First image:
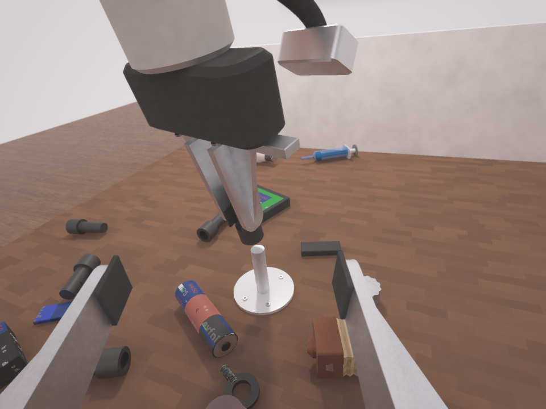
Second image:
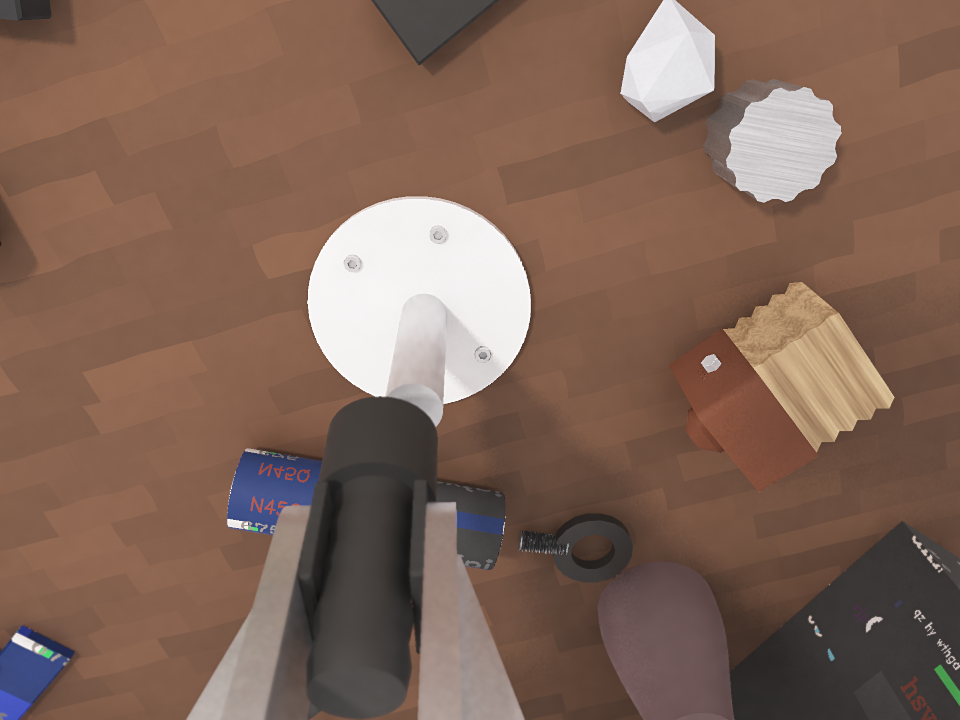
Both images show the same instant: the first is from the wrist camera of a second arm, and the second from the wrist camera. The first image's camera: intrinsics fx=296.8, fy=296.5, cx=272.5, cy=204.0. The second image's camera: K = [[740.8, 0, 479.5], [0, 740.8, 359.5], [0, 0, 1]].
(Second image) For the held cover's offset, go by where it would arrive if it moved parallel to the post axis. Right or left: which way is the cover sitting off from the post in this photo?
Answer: left
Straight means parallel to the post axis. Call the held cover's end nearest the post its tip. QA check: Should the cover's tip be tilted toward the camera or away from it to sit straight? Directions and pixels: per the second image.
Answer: The tip should be tilted 11° away from the camera.
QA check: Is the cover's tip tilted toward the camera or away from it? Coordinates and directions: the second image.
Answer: The tip is tilted 11° toward the camera.
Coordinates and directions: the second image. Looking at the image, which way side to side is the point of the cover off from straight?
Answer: Left
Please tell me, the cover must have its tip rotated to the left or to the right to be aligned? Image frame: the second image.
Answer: To the right.
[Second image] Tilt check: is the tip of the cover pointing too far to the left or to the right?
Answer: left
